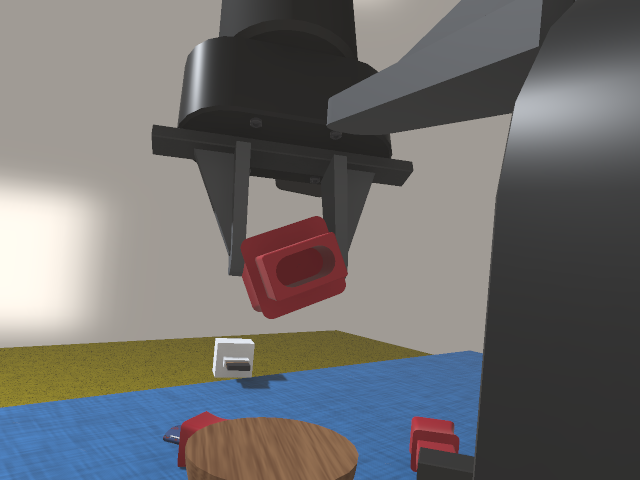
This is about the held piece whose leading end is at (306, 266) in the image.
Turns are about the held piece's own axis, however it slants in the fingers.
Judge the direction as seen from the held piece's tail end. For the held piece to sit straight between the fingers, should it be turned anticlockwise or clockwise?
anticlockwise

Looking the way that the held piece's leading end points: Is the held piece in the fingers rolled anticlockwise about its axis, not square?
no

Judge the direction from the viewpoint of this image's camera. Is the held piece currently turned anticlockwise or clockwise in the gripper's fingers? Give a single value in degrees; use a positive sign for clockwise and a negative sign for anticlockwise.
-24
